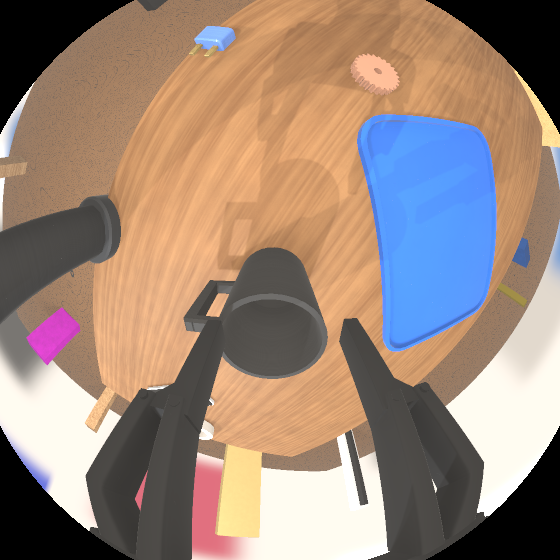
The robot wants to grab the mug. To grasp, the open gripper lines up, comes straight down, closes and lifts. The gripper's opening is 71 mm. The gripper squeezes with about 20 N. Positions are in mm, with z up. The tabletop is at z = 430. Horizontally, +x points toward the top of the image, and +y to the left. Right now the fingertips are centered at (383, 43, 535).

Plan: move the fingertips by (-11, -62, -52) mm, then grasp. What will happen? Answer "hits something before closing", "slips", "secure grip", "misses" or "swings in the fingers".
hits something before closing

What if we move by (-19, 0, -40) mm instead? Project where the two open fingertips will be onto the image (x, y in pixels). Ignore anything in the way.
(238, 320) and (324, 319)

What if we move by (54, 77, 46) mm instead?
(51, 281) and (147, 280)

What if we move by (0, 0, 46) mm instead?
(203, 396) and (366, 392)

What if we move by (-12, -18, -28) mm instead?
(257, 322) and (350, 319)
